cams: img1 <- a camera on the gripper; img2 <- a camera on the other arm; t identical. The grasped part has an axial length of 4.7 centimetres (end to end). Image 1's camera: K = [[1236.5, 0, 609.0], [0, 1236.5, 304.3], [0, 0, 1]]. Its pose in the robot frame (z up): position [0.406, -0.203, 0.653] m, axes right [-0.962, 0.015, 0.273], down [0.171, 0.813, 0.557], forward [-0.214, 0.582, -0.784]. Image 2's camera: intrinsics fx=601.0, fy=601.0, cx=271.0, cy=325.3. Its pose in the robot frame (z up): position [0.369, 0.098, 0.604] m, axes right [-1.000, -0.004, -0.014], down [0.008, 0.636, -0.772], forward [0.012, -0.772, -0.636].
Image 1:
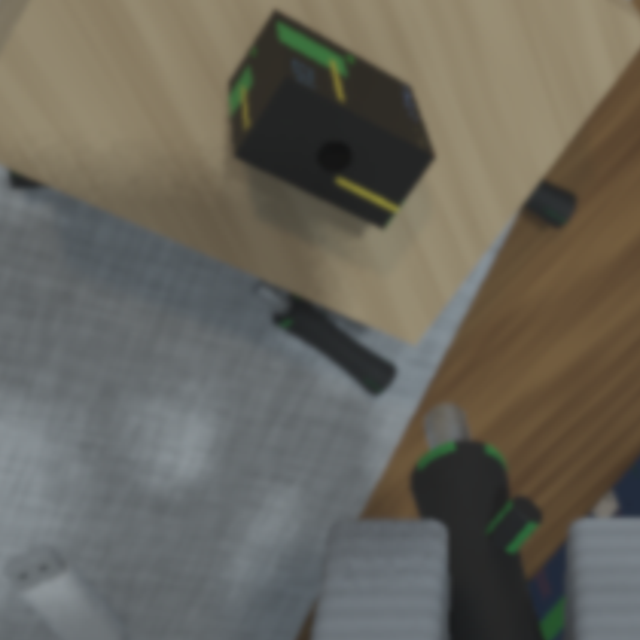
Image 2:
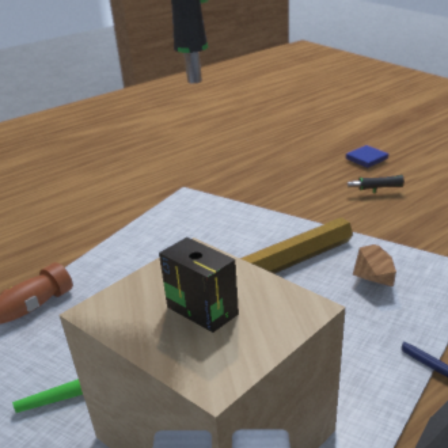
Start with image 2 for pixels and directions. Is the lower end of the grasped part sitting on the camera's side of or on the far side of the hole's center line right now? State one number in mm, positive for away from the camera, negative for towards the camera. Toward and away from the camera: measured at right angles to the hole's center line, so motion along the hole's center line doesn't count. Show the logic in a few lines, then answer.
Image 2: tip at [194, 81], hole at [195, 255]
Image 1: tip at [445, 419], hole at [334, 156]
Let g be the gap along the axis, d the offset away from image 2's camera, and s the offset to the right in image 2
s ≈ 6.0 mm
In image 2 it looks 57.0 mm out along the axis: 0.84 g + 0.54 d - 0.01 s = 57.0
In image 1 it looks 32.5 mm out along the axis: 0.47 g - 0.88 d - 0.09 s = 32.5
Solving: g = 68.5 mm, d = -0.9 mm
Answer: -0.9
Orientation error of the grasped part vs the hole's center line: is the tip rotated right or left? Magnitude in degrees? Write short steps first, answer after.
Tip at [194, 81]
20 mm back along its center line: [187, 14]
If it were straight, that would be at [188, 14]
The difference has a component of 1.4 px left
At about 3.25 px/mm, that's 1.4 / 3.25 = 0.4 mm
Its tail end leans asin(0.4 / 20) = 1° that way, so its tip points right
Answer: 1 degree right
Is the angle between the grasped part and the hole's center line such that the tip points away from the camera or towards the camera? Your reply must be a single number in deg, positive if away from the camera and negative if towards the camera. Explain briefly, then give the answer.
If it were straight, the grasped part would be seen about 73° from end-on
It's seen about 73° from end-on
Its tail end leans 73 - 73 = 0°
Answer: 0
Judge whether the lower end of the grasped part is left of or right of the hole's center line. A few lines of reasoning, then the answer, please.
Tip at [194, 81], hole at [195, 255]
Gap along the axis ≈ 68.3 mm
Pushed straight in, it lands at [210, 256]
Its miss has a component of 15.0 px right
Scale that way ≈ 2.49 px/mm
Offset = 15.0 / 2.49 = 6.0 mm
Answer: Right
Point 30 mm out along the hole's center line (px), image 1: [355, 255]
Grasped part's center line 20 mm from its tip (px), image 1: [472, 538]
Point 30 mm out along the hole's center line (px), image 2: [188, 187]
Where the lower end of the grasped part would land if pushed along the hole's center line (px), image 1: [373, 153]
